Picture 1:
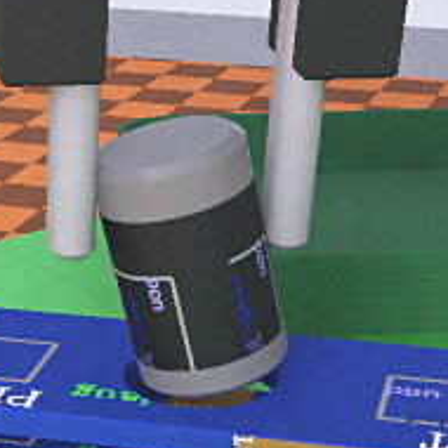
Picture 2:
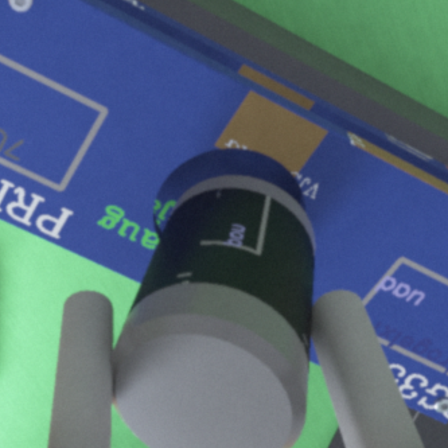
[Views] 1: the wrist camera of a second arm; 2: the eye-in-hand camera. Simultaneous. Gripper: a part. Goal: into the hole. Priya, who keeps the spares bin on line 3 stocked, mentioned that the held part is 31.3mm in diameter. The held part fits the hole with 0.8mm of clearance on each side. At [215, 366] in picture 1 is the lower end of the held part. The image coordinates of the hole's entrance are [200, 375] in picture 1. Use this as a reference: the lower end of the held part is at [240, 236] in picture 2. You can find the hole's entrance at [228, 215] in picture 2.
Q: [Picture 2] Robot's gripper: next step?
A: Swing the part's back end 13 deg to the right and 3 deg further from the camera, pivoting on its leading end. Shift the part 2 mm to the left and 3 mm nearer to the camera. Then push it straight in.
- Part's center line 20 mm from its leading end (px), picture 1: [195, 279]
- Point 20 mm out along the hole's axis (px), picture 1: [202, 286]
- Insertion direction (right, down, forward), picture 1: [0.01, 0.88, 0.48]
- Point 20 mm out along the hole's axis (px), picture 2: [238, 271]
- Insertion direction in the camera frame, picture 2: [0.04, -0.43, 0.90]
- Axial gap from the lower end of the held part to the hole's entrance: 3 mm
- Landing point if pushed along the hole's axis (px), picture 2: [238, 228]
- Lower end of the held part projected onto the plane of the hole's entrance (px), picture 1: [215, 380]
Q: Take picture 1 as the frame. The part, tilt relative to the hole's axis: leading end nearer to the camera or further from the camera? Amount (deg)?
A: Further, 3 deg
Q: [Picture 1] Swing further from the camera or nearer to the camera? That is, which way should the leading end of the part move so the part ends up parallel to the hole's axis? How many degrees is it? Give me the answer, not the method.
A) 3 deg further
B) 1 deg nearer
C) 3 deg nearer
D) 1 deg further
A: C
